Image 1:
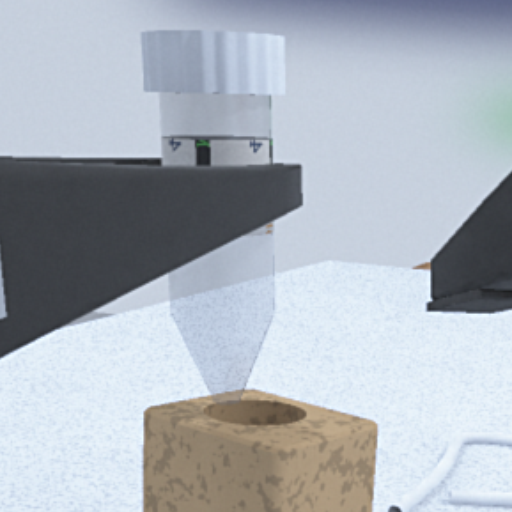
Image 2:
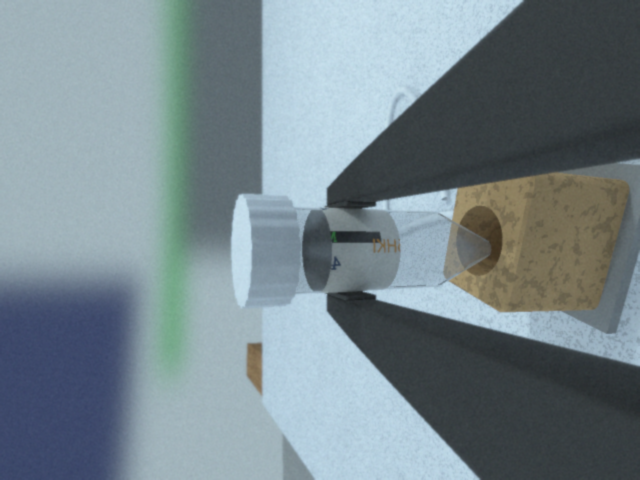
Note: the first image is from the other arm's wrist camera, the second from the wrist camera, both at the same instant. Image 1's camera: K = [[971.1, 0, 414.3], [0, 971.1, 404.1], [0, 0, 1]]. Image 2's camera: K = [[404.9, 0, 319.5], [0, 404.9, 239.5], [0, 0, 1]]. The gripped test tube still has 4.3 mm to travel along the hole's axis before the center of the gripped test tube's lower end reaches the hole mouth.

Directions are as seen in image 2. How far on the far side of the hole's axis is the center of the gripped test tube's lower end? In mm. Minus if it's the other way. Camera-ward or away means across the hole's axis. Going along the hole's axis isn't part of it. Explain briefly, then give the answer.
Image 2: leading end at (484, 248), hole at (477, 240)
Image 1: leading end at (226, 401), hole at (255, 412)
Let g be the gap along the axis, d the offset away from image 2's camera, and s the offset downward in image 2
s ≈ 2.8 mm
In image 2 it looks -2.3 mm out along the axis: 0.79 g + 0.61 d - 0.01 s = -2.3
In image 1 it looks 2.5 mm out along the axis: 0.97 g + 0.22 d + 0.13 s = 2.5
Solving: g = 4.3 mm, d = -9.3 mm
Answer: -9.3
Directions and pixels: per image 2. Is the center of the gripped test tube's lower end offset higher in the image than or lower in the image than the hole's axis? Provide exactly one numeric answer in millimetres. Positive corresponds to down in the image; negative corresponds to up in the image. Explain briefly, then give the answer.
Leading end at (484, 248), hole at (477, 240)
Gap along the axis ≈ 4.3 mm
Pushed straight in, it lands at (494, 248)
Its miss has a component of 7.7 px down in the image
Scale that way ≈ 2.73 px/mm
Offset = 7.7 / 2.73 = 2.8 mm
Answer: +2.8
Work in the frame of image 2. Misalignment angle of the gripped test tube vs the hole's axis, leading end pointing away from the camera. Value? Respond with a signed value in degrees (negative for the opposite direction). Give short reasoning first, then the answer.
If it were straight, the gripped test tube would be seen about 51° from end-on
It's seen about 47° from end-on
Its tail end leans 51 - 47 = 4° closer to the camera, so its leading end points farther from the camera
Answer: +4
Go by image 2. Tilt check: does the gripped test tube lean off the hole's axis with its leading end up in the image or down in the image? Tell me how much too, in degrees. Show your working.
Leading end at (484, 248)
50 mm back along its center line: (356, 249)
If it were straight, that would be at (351, 245)
The difference has a component of 4.0 px down in the image
At about 3.2 px/mm, that's 4.0 / 3.2 = 1.2 mm
Its tail end leans asin(1.2 / 50) = 1° that way, so its leading end points up in the image
Answer: up, 1°
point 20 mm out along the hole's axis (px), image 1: (258, 335)
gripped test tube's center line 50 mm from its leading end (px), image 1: (219, 197)
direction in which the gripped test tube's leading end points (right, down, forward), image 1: [-0.02, 0.95, 0.30]
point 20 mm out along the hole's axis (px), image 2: (431, 239)
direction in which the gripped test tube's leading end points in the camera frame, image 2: [0.93, 0.00, 0.36]
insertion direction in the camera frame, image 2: [0.96, 0.03, 0.28]
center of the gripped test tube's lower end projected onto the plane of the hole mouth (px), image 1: (226, 417)
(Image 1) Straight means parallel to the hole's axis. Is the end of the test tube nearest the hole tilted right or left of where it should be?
right
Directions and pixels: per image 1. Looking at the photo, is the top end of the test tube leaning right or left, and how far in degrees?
Left, 4°
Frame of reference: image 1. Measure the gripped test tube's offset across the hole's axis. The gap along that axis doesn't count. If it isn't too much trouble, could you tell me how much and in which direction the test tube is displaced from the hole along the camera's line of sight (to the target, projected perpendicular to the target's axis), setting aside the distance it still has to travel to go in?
6.5 mm toward the camera
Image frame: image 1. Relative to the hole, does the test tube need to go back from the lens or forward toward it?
Back from the lens, 6.5 mm.
